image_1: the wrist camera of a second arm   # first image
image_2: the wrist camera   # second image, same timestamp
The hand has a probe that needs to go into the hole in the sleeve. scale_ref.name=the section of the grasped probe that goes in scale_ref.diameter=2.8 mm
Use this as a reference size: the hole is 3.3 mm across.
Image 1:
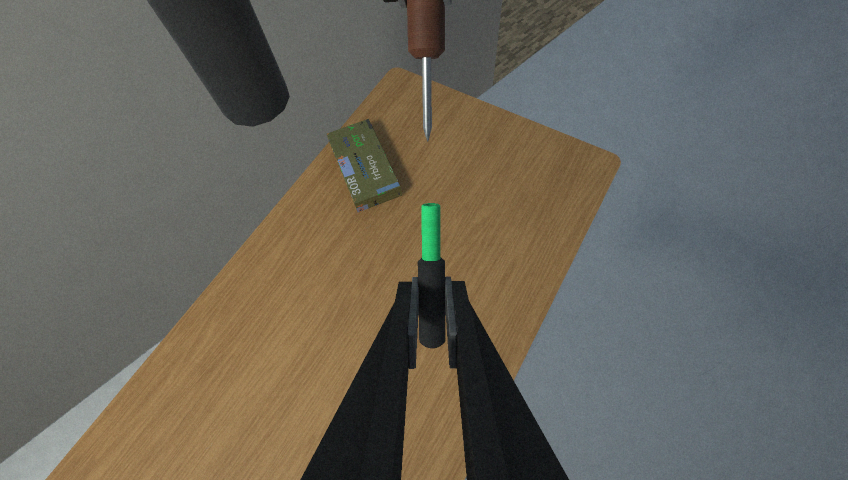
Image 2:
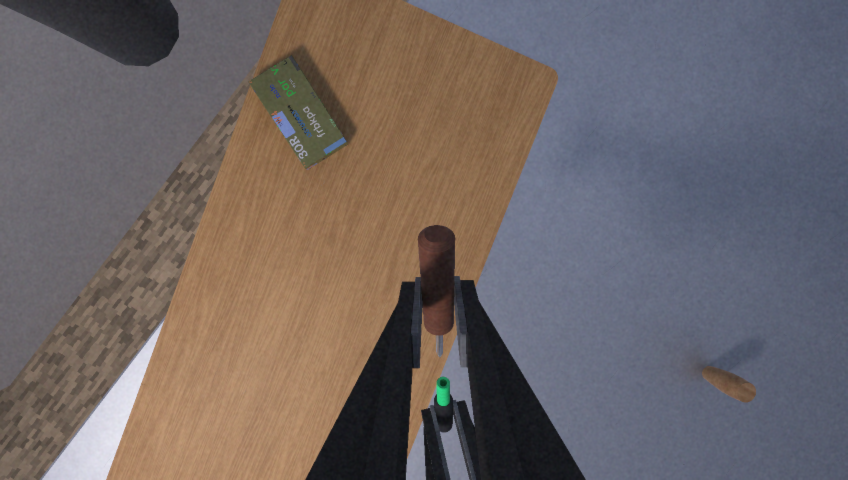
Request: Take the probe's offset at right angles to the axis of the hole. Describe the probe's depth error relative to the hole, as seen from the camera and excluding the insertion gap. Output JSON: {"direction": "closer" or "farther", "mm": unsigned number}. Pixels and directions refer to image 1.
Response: {"direction": "farther", "mm": 2}
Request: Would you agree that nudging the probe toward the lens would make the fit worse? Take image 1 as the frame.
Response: No
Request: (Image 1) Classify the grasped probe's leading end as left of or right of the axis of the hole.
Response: Left
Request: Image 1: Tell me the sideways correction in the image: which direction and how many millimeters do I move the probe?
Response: Right, 1 mm
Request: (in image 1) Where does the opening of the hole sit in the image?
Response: (430, 204)
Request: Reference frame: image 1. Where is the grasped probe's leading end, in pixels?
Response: (427, 141)
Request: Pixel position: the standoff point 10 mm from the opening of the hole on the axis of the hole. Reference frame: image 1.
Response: (430, 173)
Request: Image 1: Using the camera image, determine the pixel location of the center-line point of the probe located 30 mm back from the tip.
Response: (426, 37)
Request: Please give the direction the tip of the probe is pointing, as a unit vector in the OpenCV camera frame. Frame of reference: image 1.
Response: [0.02, 0.96, 0.27]
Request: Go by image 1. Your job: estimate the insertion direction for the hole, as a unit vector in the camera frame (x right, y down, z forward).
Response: [0.02, 0.96, 0.27]
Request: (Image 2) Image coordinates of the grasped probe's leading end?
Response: (439, 357)
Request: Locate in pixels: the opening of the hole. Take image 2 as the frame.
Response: (443, 382)
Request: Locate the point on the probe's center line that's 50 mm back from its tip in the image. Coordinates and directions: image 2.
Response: (437, 283)
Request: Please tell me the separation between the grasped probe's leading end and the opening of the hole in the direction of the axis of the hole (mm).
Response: 20 mm
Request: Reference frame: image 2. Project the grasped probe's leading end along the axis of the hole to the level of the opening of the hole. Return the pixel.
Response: (440, 378)
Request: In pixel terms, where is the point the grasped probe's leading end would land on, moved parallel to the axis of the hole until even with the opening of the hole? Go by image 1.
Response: (428, 203)
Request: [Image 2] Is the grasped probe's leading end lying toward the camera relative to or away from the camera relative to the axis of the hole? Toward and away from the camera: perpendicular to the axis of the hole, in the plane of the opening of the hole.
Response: Away
